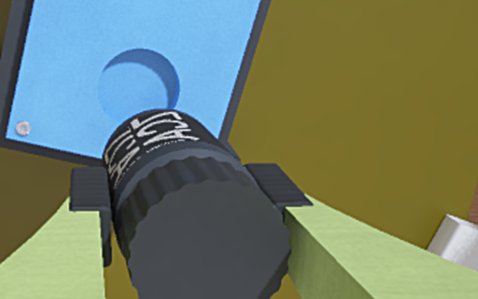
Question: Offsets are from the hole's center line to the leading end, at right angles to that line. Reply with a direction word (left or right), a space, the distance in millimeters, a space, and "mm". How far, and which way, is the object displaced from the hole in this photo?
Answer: left 4.6 mm
